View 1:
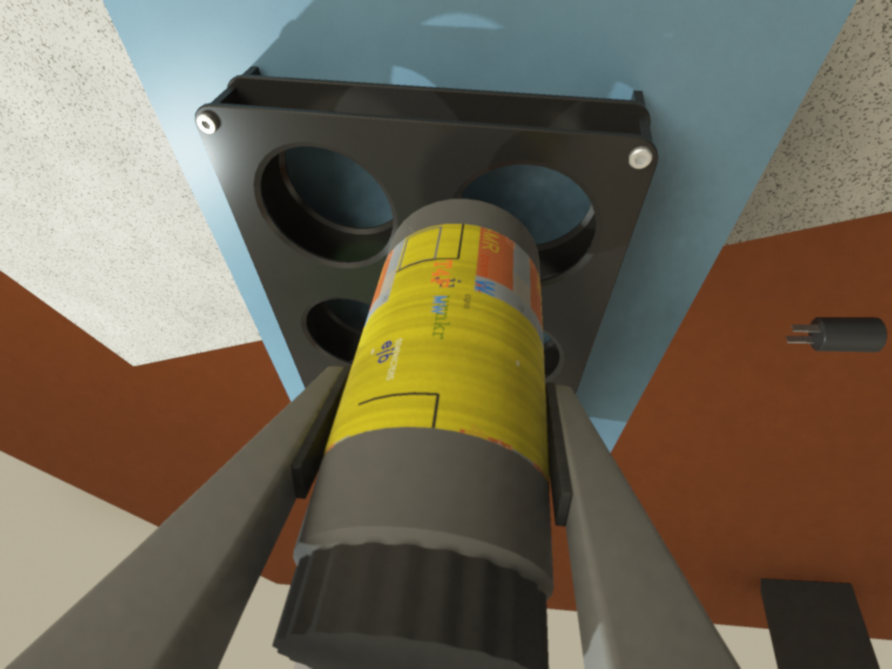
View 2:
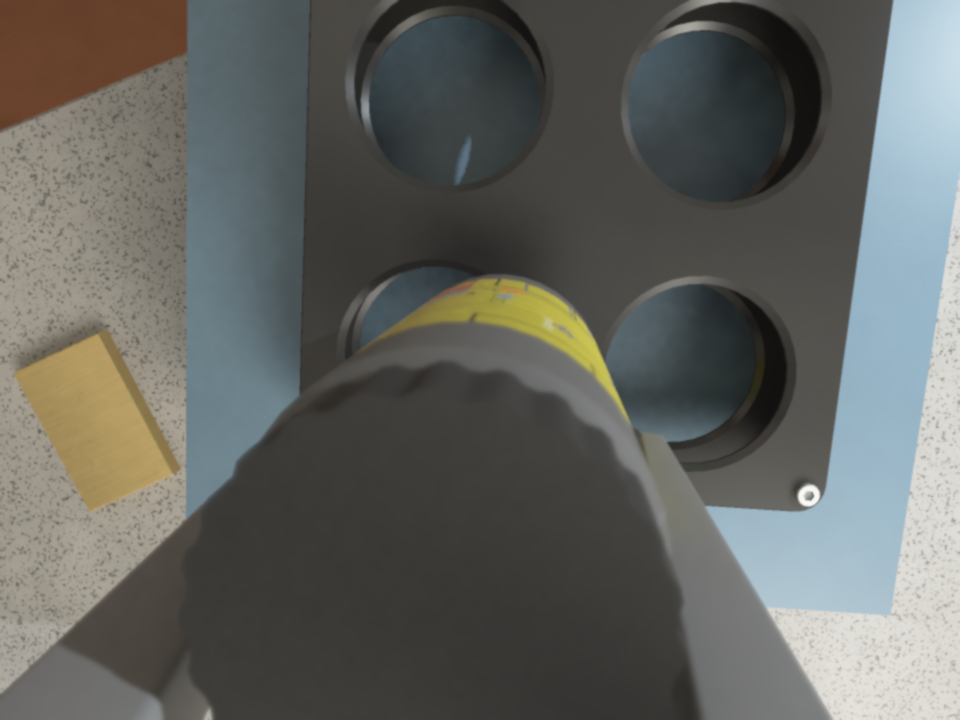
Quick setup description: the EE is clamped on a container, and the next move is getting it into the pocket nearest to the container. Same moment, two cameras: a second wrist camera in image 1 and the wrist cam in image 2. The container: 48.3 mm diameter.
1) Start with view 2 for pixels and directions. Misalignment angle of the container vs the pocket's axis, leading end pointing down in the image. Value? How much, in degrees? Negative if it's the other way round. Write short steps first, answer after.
Leading end at (499, 372)
50 mm back along its center line: (481, 434)
If it were straight, that would be at (502, 419)
The difference has a component of 15.0 px down in the image
At about 5.62 px/mm, that's 15.0 / 5.62 = 2.7 mm
Its tail end leans asin(2.7 / 50) = 3° that way, so its leading end points up in the image
=> -3
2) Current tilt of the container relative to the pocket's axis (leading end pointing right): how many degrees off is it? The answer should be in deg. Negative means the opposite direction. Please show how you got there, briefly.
Leading end at (499, 372)
50 mm back along its center line: (481, 434)
If it were straight, that would be at (502, 419)
The difference has a component of 20.9 px left
At about 5.76 px/mm, that's 20.9 / 5.76 = 3.6 mm
Its tail end leans asin(3.6 / 50) = 4° that way, so its leading end points right
=> 4
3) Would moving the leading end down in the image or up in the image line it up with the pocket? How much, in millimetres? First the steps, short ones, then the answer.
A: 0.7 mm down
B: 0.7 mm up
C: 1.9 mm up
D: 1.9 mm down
Leading end at (499, 372), pocket at (434, 359)
Gap along the axis ≈ 18.3 mm
Pushed straight in, it lands at (498, 361)
Its miss has a component of 2.7 px down in the image
Scale that way ≈ 3.67 px/mm
Offset = 2.7 / 3.67 = 0.7 mm
=> B
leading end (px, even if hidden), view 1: (463, 262)
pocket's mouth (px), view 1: (521, 232)
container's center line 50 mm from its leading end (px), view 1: (447, 382)
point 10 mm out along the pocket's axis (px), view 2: (431, 364)
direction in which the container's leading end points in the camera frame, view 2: [0.09, -0.19, 0.98]
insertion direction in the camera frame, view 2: [0.02, -0.14, 0.99]
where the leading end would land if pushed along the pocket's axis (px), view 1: (471, 227)
